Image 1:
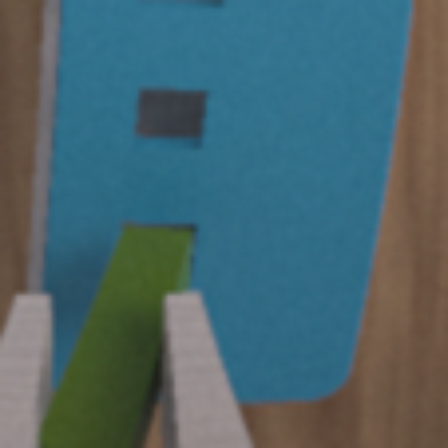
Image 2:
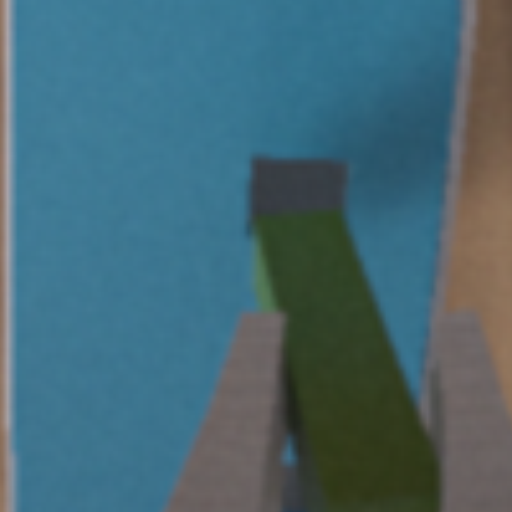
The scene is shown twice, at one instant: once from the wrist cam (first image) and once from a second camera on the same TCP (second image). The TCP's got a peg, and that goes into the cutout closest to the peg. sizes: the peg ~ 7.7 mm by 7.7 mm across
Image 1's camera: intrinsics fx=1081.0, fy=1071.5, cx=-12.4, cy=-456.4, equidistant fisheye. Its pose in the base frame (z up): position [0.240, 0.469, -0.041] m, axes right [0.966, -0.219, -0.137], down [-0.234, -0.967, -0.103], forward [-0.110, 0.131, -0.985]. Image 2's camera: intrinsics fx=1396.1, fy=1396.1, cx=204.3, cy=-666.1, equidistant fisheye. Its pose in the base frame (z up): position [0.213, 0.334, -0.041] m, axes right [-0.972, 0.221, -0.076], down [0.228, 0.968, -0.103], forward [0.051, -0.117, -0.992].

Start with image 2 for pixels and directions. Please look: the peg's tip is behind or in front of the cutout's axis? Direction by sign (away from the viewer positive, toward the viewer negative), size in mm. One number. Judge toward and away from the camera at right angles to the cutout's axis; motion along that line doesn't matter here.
2.6
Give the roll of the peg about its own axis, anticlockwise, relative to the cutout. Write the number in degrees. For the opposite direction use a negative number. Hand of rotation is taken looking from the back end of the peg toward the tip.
4
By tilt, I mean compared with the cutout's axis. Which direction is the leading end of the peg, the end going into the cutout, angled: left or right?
left
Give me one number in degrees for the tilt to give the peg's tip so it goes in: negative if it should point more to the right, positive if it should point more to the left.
-9°
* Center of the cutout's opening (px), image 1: [156, 254]
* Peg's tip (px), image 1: [156, 255]
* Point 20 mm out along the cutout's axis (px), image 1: [156, 349]
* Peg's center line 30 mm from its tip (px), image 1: [102, 414]
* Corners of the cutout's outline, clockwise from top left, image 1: [121, 222], [197, 225], [190, 284], [115, 281]
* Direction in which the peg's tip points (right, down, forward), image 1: [0.29, 0.09, 0.95]
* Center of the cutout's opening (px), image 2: [298, 199]
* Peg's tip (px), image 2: [297, 248]
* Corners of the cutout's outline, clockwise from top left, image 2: [250, 156], [351, 160], [344, 241], [245, 237]
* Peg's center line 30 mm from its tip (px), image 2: [359, 452]
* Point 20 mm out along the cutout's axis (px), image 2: [293, 319]
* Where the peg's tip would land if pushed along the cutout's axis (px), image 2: [298, 223]
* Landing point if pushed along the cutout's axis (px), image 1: [156, 236]
